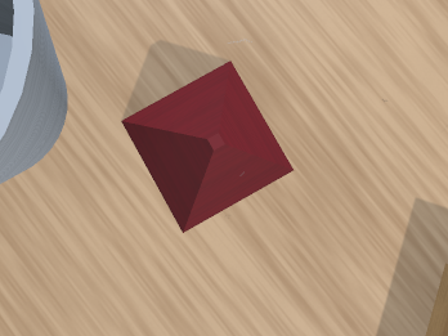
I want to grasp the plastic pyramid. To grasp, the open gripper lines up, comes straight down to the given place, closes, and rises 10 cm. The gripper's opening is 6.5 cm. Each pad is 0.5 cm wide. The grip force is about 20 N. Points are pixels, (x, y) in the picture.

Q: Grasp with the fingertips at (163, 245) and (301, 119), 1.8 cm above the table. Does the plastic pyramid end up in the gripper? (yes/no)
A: no
